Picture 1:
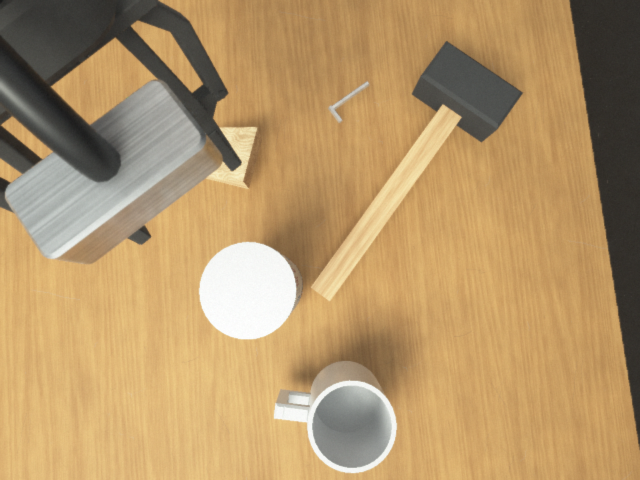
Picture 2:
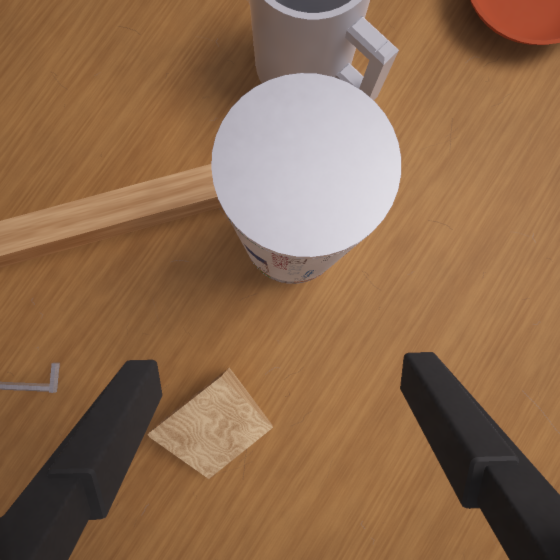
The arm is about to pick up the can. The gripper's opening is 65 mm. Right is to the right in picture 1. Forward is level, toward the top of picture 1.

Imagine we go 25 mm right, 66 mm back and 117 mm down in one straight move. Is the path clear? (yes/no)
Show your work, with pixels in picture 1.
Path of the gripper's tip: [188, 198] to [254, 293]
Height above the table: 143 mm to 26 mm
After 94 mm, a finger hits the can at [272, 249].
Answer: no
